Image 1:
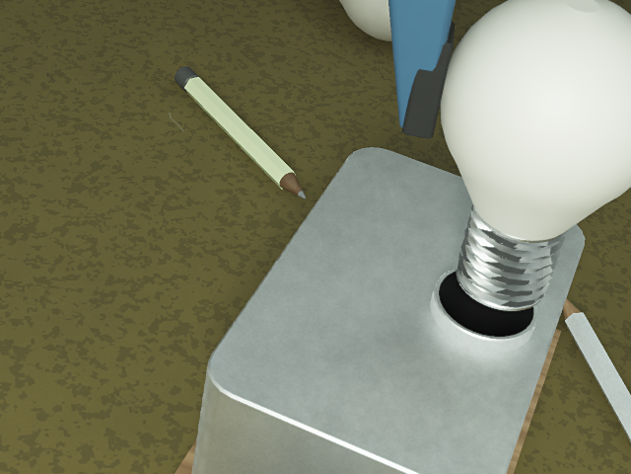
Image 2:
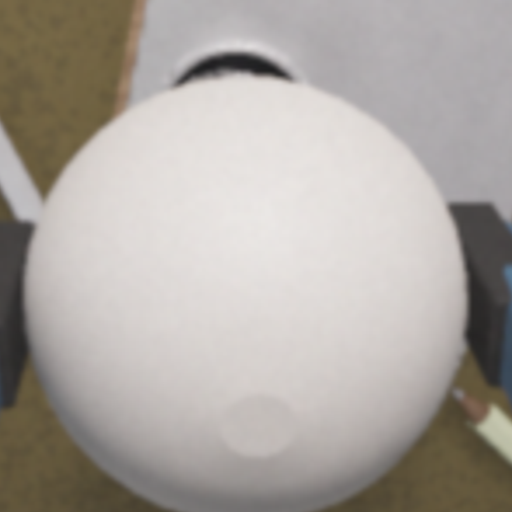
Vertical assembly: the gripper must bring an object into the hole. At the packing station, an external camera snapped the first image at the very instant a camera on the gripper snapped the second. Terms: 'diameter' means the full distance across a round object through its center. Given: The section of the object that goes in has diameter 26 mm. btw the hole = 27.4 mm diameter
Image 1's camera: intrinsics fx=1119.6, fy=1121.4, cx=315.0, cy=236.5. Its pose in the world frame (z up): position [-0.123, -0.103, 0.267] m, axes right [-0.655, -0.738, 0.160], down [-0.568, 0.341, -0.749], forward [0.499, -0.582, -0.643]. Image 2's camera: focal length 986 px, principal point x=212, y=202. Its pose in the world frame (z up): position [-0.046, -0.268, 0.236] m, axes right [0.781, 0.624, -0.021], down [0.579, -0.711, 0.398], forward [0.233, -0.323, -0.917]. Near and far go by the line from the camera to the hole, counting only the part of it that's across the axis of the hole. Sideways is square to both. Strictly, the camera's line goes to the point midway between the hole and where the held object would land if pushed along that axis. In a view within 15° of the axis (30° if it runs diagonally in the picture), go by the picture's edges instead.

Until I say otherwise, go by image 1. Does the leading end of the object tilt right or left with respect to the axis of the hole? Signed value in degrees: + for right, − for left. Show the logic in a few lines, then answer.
Leading end at x=500, y=281
50 mm back along its center line: x=544, y=132
If it were straight, that would be at x=554, y=135
The difference has a component of 10.1 px left
At about 4.09 px/mm, that's 10.1 / 4.09 = 2.5 mm
Its rear end leans asin(2.5 / 50) = 3° that way, so its leading end points right
=> 3
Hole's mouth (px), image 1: x=486, y=301
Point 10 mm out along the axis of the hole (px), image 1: x=495, y=275
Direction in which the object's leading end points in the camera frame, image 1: [-0.11, 0.76, 0.64]
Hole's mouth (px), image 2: x=235, y=122
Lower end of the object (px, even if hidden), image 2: x=225, y=137
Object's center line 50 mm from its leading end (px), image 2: x=240, y=264
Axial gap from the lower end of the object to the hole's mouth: 8.5 mm
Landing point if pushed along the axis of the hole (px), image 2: x=225, y=122
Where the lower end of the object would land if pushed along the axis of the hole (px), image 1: x=492, y=303
